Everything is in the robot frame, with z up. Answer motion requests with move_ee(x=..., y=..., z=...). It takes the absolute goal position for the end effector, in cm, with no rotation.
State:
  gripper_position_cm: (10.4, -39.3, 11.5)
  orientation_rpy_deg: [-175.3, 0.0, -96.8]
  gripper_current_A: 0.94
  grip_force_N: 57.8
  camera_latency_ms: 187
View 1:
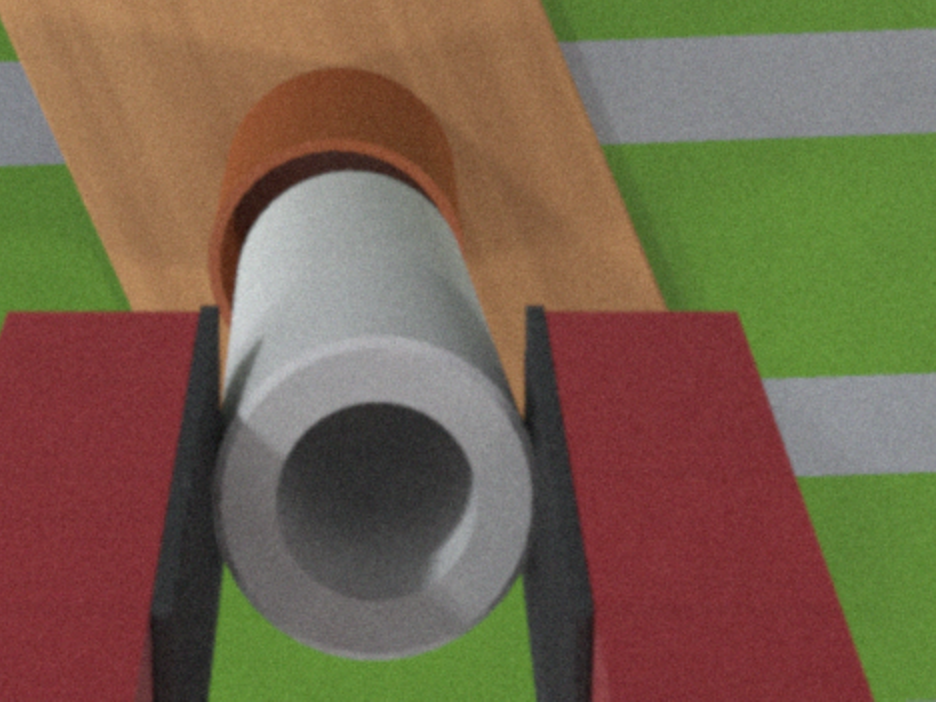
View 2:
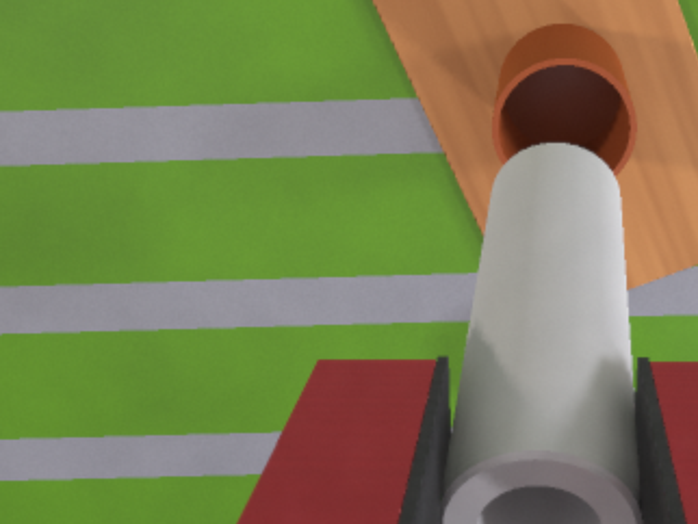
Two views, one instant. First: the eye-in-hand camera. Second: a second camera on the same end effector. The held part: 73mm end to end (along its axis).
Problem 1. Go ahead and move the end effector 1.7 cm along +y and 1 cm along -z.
move_ee(x=10.4, y=-37.6, z=10.5)
